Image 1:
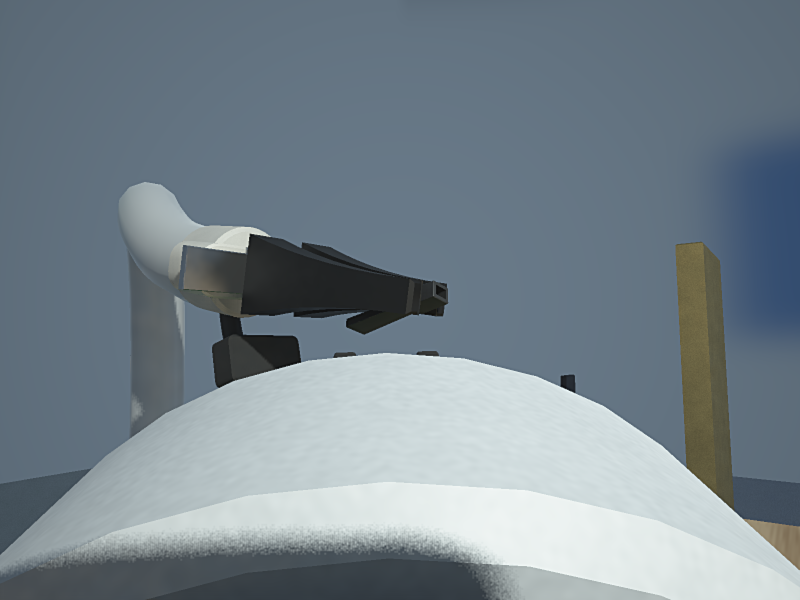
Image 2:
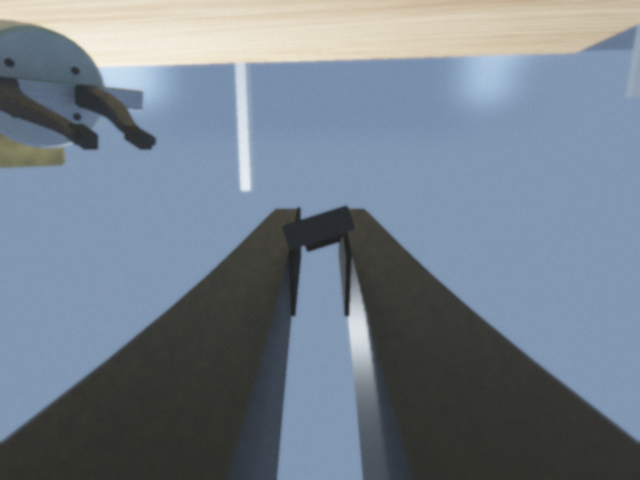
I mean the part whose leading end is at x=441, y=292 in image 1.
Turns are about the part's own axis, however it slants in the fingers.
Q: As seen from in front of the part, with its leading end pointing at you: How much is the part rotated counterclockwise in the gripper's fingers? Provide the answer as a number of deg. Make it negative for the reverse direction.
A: -18

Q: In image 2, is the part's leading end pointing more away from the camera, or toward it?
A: away

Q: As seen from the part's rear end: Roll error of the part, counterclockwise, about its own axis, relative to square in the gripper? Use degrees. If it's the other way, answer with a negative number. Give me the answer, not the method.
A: 18

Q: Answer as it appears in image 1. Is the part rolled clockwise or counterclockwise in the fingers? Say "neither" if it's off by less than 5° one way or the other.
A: clockwise

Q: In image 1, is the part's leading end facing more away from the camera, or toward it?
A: toward
